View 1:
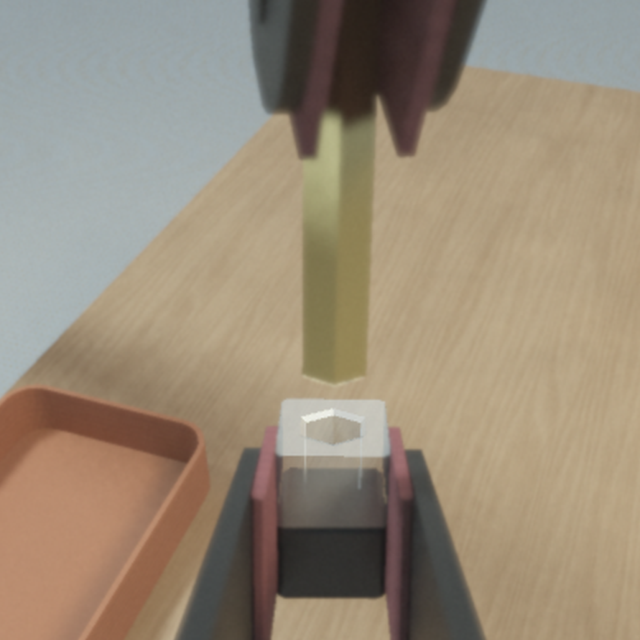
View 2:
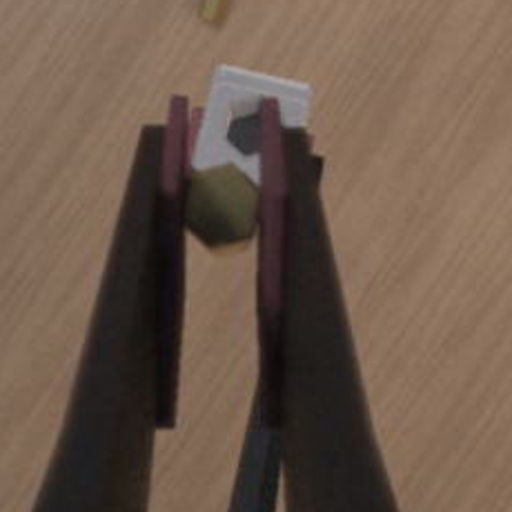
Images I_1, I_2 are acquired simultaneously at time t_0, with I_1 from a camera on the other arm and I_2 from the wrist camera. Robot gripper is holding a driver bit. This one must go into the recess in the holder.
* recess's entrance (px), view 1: [333, 426]
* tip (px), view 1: [334, 370]
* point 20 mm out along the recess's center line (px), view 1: [334, 293]
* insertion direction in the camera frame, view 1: [-0.02, 0.94, 0.34]
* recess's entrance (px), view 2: [252, 126]
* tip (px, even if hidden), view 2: [225, 229]
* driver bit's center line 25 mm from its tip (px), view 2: [223, 219]
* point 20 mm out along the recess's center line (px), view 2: [256, 95]
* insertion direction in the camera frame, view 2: [-0.04, 0.34, 0.94]
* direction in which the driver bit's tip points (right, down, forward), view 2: [-0.02, 0.25, 0.97]
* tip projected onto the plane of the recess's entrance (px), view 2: [224, 244]
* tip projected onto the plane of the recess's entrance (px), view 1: [332, 496]
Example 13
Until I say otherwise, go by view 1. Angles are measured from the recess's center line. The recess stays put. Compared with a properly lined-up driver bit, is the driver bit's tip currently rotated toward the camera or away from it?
The tip is rotated 5° away from the camera.
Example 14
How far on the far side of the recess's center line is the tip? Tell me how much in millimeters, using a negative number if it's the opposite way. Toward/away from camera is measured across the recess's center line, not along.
-18.2
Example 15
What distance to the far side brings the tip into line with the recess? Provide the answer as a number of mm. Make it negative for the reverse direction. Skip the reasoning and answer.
18.2
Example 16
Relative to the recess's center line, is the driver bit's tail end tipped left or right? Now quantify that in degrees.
1° right
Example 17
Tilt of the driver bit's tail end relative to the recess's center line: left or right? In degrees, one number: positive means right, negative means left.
1
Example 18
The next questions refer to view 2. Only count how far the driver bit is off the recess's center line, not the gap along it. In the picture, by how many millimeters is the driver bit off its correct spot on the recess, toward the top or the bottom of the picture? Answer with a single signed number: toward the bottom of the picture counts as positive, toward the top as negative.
+17.8 mm
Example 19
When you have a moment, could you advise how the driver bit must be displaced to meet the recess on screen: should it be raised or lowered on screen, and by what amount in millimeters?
Raised, 17.8 mm
